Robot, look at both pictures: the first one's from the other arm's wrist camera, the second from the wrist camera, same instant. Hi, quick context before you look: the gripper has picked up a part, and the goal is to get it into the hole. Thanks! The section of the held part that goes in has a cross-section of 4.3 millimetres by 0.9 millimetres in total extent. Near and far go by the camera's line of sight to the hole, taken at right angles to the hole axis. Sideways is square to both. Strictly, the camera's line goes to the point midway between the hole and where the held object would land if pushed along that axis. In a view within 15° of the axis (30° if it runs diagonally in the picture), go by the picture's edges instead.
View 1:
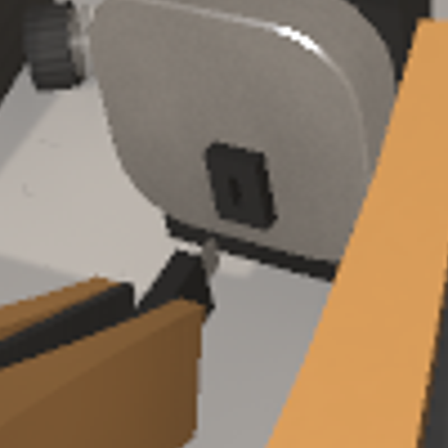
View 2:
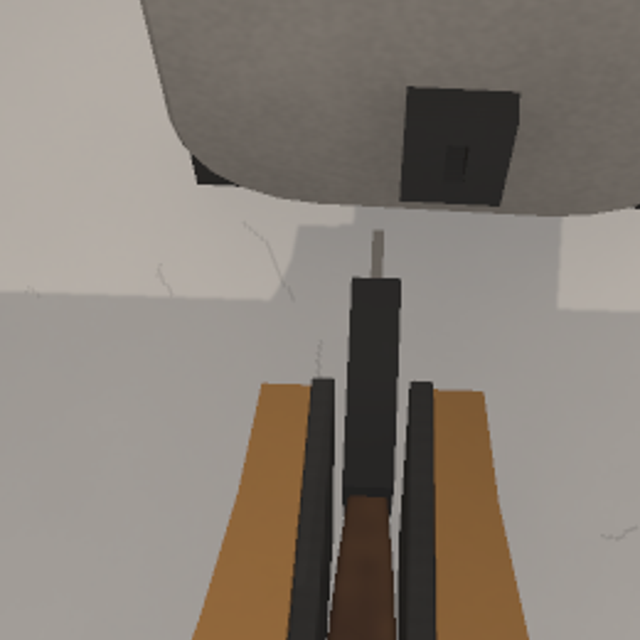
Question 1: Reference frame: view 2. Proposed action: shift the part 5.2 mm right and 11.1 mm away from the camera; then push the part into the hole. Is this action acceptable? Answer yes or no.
No. That move goes the wrong way. Shift the part 5.2 mm right and 11.1 mm towards the camera. Then push it straight in.
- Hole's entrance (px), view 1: (235, 192)
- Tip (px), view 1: (215, 250)
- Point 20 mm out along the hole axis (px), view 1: (150, 301)
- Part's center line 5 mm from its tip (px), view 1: (196, 277)
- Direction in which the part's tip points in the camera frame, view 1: [0.34, -0.65, 0.68]
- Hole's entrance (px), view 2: (455, 165)
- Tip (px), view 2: (378, 240)
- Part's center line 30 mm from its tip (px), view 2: (362, 626)
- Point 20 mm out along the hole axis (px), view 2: (439, 441)
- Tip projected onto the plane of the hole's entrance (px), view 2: (378, 237)
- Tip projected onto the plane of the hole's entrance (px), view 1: (216, 249)
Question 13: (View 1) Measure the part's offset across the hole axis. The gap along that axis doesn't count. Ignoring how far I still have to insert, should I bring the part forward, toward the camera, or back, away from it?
I should bring it forward.
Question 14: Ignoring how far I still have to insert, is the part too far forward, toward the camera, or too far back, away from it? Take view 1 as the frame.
It's too far back.
